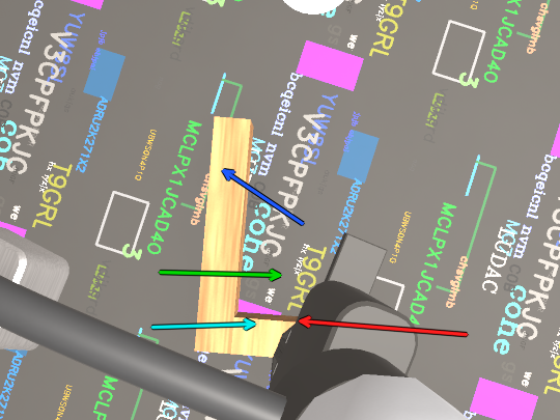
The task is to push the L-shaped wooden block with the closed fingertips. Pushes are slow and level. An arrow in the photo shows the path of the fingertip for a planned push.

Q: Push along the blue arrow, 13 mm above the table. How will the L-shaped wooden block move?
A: It slides, and turns counterclockwise by about 10° (seen from above).
